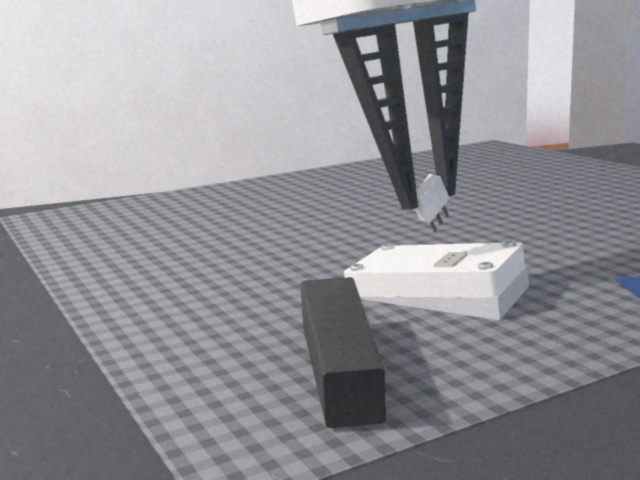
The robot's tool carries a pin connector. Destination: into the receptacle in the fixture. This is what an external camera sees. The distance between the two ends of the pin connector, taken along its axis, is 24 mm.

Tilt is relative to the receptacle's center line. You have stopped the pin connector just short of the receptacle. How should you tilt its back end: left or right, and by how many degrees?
Right, 12°
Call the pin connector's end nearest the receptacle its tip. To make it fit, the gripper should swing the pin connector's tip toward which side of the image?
Left
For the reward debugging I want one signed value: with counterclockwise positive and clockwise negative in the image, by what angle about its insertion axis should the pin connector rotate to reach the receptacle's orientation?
21°
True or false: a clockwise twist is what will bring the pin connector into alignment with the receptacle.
False
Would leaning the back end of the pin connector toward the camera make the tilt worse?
Yes
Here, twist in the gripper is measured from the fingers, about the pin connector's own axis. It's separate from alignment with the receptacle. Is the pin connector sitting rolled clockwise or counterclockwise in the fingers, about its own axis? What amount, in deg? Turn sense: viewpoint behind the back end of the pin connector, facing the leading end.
3° counterclockwise
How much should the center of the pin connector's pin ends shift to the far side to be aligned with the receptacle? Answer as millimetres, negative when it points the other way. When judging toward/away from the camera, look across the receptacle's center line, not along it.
-12.0
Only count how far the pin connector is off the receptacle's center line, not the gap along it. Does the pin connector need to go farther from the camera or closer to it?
Closer to the camera, by 12.0 mm.
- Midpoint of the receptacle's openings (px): [450, 258]
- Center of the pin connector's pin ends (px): [441, 223]
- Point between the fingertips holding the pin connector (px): [429, 201]
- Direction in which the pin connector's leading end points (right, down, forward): [0.40, 0.67, 0.62]
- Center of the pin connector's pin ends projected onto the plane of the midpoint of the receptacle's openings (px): [445, 252]
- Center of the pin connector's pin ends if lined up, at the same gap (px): [446, 228]
